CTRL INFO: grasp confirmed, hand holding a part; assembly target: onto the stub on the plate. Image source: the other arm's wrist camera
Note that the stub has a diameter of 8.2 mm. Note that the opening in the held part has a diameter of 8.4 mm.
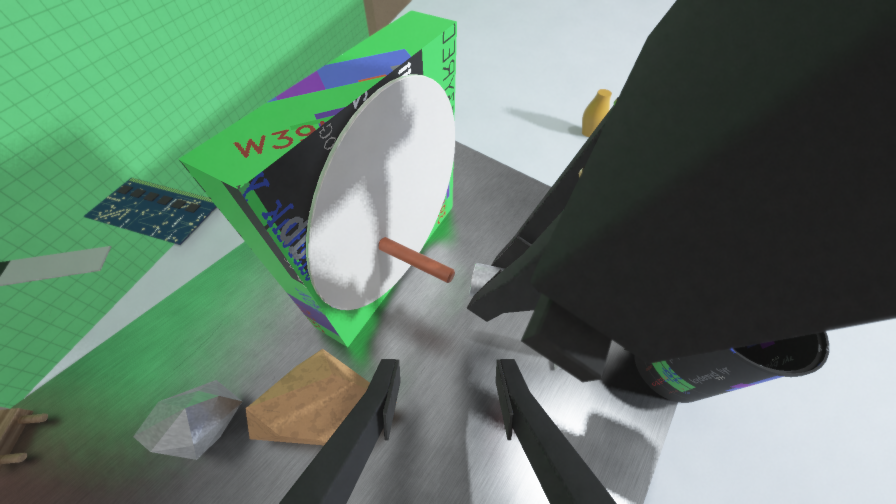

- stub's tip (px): x=452, y=277
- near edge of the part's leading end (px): x=471, y=278
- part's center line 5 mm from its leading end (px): x=482, y=281
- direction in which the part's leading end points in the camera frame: [-0.97, -0.20, 0.16]
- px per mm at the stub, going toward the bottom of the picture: 1.9

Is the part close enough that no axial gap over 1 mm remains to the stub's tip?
no
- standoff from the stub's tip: 11.3 mm
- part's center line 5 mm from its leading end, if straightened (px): x=481, y=283
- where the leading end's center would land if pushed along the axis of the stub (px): x=453, y=270

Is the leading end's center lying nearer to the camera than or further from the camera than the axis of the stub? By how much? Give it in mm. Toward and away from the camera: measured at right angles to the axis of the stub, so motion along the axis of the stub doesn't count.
Unclear from this view: somewhere between 10.0 mm nearer and 0.0 mm. I'd look again from closer, or from another side.

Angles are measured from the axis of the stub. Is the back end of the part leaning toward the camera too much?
No

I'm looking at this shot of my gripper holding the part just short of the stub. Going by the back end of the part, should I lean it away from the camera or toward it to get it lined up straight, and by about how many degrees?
Toward the camera, 6.0°

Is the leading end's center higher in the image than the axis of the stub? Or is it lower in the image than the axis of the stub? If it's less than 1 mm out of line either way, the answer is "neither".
higher

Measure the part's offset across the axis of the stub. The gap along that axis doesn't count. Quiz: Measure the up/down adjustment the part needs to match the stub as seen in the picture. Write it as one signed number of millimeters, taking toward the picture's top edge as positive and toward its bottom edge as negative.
-3.5 mm

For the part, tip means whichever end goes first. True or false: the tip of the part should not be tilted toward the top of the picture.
False
